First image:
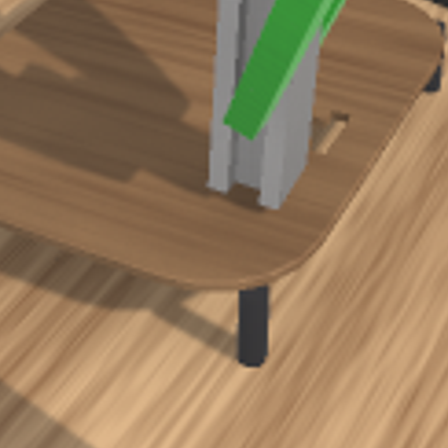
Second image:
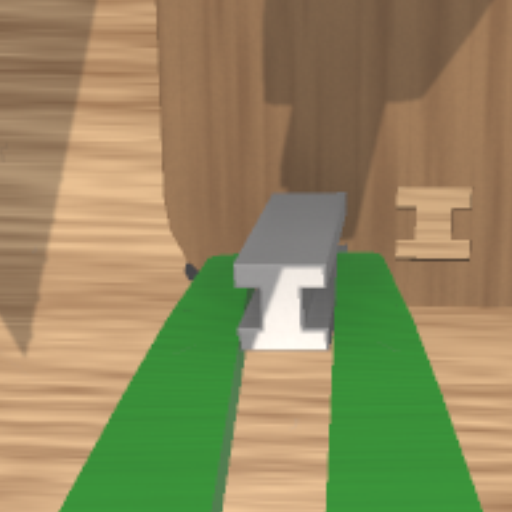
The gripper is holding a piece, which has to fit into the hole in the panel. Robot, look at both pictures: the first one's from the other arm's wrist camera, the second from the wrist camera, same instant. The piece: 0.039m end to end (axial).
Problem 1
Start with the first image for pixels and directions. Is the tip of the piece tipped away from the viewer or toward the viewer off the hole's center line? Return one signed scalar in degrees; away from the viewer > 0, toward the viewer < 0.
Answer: 4
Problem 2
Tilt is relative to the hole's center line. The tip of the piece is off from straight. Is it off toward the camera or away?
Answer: away
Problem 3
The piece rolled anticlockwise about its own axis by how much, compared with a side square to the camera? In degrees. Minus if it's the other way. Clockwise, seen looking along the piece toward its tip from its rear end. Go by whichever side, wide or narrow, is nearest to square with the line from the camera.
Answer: -20
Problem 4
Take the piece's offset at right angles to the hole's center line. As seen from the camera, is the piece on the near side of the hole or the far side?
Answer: near
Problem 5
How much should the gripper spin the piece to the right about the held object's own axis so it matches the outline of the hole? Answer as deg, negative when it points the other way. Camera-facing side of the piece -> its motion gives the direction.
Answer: -2
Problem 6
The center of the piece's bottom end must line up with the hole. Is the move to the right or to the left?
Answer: right
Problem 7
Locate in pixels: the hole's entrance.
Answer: [304, 125]
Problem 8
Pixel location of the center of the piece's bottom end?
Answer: [257, 178]
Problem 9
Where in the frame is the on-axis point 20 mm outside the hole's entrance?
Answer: [309, 31]
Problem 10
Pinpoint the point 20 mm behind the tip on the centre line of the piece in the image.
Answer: [265, 84]
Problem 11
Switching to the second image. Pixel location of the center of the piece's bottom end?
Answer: [311, 227]
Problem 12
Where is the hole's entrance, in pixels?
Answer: [433, 224]
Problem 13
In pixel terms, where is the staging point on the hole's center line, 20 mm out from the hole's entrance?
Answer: [440, 252]
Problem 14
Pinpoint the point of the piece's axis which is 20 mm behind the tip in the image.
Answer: [297, 264]
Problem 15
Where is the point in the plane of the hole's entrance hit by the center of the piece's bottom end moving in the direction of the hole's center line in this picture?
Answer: [312, 224]
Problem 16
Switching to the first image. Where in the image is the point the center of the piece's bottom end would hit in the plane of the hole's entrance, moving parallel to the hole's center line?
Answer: [257, 190]
